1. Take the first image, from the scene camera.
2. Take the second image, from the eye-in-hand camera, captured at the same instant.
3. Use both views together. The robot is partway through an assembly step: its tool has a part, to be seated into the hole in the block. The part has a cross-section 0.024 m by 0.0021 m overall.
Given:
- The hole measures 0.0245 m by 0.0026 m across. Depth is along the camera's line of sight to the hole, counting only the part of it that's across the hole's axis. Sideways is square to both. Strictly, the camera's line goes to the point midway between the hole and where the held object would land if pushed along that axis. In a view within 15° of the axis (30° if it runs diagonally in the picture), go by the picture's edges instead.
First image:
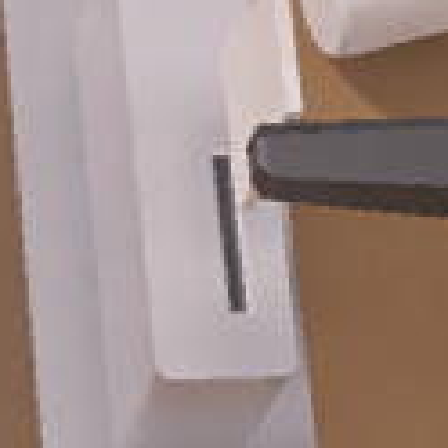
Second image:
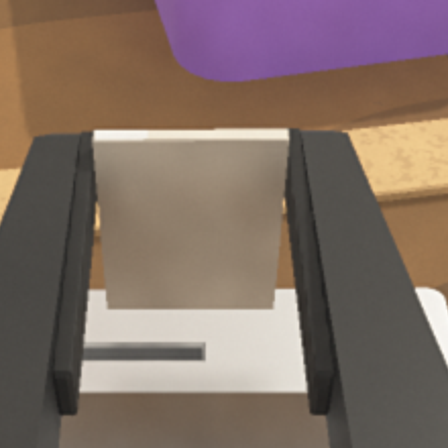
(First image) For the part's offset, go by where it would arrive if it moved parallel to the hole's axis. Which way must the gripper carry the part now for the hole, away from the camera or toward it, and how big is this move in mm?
Toward the camera, 9 mm.
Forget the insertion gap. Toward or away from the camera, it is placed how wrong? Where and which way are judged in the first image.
Too far away from the camera
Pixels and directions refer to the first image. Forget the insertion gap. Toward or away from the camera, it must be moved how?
Toward the camera
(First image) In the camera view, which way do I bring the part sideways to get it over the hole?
To the right
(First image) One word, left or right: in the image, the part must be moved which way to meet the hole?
right
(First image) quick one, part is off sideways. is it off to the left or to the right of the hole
to the left
